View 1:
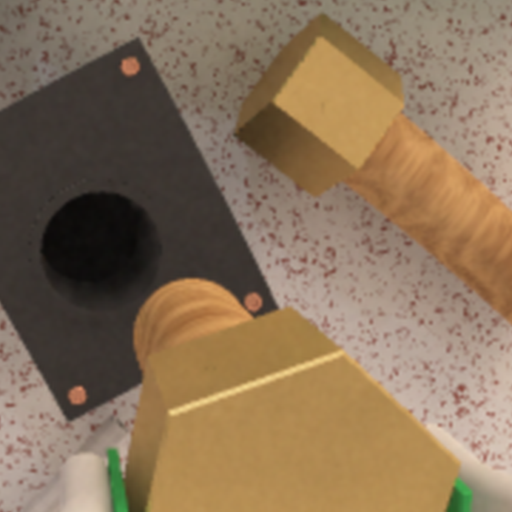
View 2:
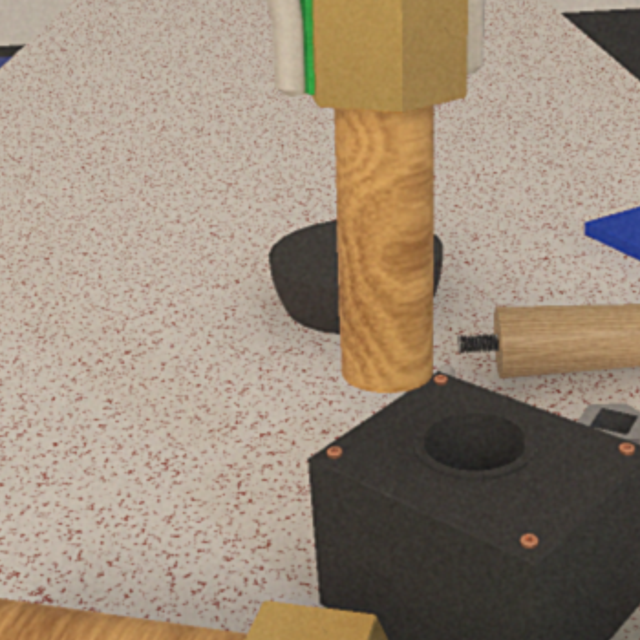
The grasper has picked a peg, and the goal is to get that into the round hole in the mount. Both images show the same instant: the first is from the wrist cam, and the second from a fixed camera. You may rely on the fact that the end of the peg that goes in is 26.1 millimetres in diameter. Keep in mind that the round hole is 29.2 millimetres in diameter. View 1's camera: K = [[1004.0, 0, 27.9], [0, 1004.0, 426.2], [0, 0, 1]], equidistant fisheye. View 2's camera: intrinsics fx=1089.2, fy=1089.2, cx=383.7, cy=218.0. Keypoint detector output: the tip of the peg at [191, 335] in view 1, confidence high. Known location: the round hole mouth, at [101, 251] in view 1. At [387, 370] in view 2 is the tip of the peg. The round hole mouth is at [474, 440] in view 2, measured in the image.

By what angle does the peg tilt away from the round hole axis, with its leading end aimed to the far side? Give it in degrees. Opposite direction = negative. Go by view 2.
-1

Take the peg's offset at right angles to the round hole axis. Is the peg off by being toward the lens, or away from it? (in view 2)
Away from the lens, 8.2 mm.

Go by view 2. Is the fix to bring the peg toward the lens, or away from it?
Toward the lens, 8.2 mm.
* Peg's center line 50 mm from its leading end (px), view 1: [225, 393]
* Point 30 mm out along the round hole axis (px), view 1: [112, 268]
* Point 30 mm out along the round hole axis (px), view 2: [473, 346]
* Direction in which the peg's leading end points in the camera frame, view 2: [0.01, 0.94, 0.35]
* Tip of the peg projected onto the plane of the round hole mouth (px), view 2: [390, 427]
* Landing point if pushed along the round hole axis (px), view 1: [178, 320]

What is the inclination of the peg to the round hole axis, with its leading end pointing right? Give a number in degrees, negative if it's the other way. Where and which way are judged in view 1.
+2
